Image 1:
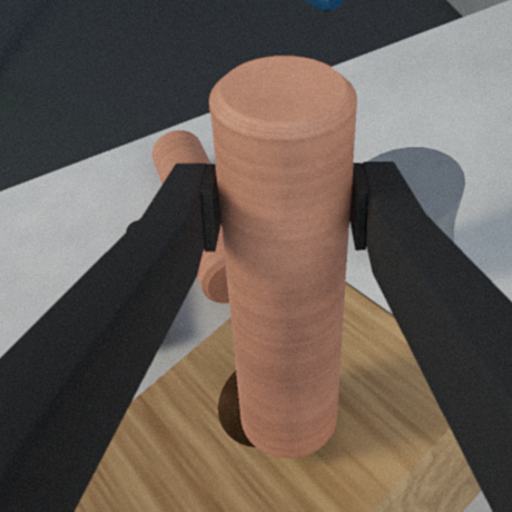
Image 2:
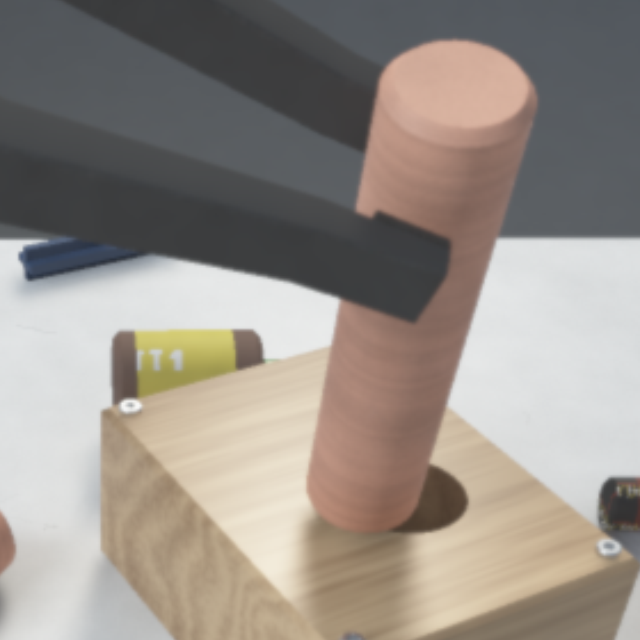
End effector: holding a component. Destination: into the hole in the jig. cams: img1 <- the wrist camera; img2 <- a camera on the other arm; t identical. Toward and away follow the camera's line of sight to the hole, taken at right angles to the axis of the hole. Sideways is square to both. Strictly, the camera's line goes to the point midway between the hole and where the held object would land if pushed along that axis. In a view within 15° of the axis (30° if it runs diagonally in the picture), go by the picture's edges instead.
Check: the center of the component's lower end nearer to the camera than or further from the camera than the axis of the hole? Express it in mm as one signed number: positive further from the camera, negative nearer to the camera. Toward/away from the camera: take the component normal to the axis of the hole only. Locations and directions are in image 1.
-11.7
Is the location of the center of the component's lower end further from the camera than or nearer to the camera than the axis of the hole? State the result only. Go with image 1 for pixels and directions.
nearer
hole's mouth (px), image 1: (267, 397)
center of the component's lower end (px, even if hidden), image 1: (289, 418)
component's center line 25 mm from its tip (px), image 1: (288, 360)
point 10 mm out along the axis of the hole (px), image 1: (256, 378)
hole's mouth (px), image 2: (403, 494)
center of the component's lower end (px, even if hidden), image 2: (361, 493)
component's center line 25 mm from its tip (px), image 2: (380, 415)
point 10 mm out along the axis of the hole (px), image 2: (410, 457)
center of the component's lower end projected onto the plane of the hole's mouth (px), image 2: (358, 507)
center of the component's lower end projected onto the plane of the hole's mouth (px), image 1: (293, 425)
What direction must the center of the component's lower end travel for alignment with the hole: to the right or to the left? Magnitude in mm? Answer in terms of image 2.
9.4 mm right
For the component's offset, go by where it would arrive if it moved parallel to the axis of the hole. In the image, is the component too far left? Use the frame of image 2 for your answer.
Yes
